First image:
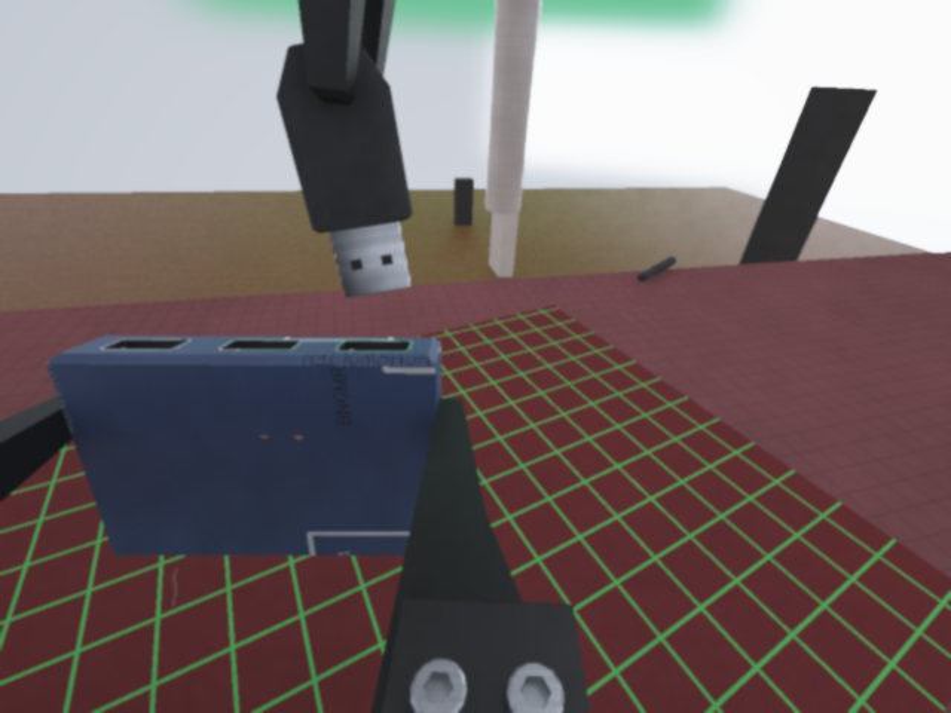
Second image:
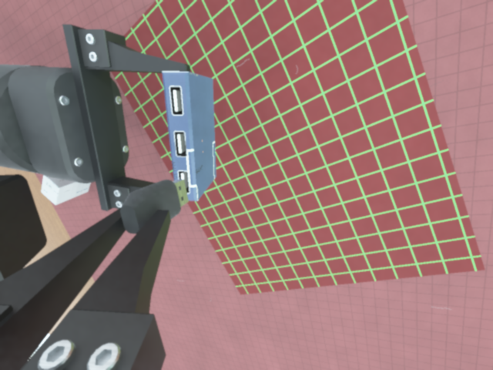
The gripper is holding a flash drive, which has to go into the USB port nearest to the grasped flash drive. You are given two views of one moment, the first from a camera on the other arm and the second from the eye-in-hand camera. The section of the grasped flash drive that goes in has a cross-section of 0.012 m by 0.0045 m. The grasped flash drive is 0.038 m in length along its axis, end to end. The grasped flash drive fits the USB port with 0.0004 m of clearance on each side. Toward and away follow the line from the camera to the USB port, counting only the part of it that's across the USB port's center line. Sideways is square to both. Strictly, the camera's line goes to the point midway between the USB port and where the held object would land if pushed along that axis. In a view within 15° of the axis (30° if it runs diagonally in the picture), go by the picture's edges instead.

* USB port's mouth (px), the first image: (375, 345)
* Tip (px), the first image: (378, 289)
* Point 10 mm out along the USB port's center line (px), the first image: (371, 293)
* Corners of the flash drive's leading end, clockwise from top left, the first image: (347, 292), (410, 281), (411, 287), (345, 299)
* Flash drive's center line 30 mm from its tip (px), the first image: (337, 106)
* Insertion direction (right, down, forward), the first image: [-0.01, 0.94, 0.34]
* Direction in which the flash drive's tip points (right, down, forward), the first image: [0.12, 0.90, 0.42]
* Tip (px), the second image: (182, 190)
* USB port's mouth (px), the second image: (184, 182)
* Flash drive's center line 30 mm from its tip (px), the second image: (144, 211)
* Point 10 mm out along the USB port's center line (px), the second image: (176, 189)
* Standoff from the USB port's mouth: 9.9 mm
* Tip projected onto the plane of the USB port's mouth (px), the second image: (189, 183)
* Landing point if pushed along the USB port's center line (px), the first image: (382, 340)

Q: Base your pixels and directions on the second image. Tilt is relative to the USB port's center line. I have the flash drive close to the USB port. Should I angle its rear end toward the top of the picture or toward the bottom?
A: Bottom

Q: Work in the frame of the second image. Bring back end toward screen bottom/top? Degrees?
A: Toward screen bottom, 9°

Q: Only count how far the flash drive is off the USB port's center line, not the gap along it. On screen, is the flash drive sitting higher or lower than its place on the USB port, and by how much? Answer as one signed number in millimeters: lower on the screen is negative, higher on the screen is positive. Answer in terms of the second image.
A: -2.8 mm

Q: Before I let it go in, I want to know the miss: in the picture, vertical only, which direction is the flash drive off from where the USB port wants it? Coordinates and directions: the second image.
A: Down

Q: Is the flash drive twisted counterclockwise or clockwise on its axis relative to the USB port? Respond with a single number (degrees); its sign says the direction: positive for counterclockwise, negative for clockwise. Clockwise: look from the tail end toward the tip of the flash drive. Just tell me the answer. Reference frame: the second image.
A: 11

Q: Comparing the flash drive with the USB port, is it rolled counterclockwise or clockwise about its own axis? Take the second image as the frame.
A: Counterclockwise

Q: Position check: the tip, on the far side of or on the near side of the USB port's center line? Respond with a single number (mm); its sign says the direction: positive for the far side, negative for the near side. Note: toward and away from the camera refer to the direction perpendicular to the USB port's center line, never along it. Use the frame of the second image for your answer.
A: -1.9

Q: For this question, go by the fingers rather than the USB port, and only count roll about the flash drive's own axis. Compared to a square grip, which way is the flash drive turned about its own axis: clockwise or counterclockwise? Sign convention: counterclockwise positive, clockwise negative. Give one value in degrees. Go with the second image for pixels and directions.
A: 10
